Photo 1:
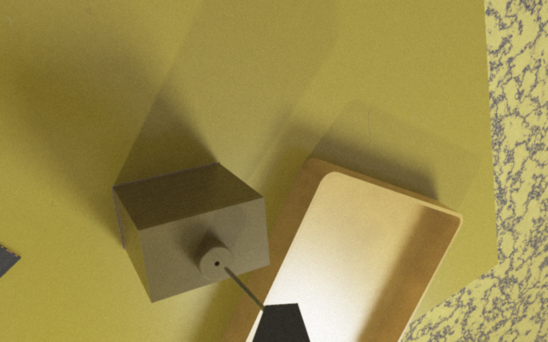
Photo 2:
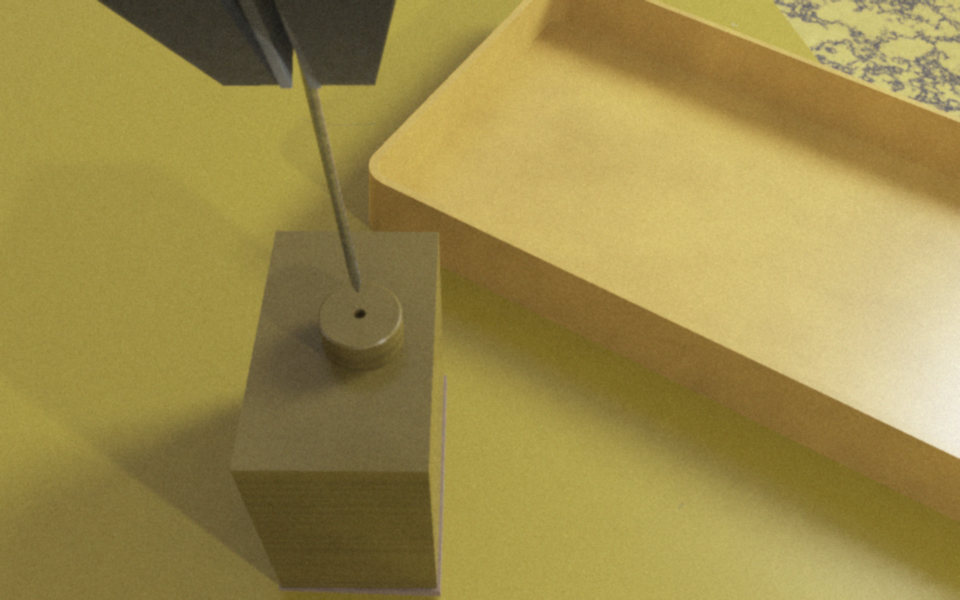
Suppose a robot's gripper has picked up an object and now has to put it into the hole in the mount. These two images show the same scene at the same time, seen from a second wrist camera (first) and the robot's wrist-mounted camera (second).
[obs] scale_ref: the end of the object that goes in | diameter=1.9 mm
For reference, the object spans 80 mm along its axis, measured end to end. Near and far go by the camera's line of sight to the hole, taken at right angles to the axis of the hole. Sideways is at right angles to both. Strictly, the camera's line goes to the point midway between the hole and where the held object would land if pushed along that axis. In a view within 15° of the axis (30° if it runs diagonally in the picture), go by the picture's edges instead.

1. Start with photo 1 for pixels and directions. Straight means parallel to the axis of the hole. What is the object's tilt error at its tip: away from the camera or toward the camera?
The tip is off by 2.3° away from the camera.
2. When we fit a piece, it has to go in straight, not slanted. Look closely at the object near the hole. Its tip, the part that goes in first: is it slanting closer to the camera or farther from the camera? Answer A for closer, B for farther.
B
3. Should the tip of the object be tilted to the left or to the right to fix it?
The tip should be tilted to the right.
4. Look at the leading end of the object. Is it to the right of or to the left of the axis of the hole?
right
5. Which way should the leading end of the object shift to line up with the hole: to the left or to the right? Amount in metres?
0.0015 m left
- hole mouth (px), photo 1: (217, 263)
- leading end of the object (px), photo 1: (224, 266)
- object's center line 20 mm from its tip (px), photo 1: (243, 287)
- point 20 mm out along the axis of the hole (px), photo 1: (235, 286)
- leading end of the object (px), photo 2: (358, 292)
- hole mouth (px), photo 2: (359, 313)
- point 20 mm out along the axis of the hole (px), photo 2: (348, 241)
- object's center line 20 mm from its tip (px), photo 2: (340, 215)
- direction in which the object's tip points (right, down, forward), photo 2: [0.04, 0.63, 0.78]
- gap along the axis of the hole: 0.0043 m
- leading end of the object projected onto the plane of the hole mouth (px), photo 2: (360, 306)
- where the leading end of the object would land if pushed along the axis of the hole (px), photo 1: (220, 262)
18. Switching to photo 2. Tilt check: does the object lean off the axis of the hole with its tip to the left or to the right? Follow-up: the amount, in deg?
2.8° right
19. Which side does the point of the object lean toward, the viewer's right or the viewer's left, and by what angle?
The viewer's right, 2.8°
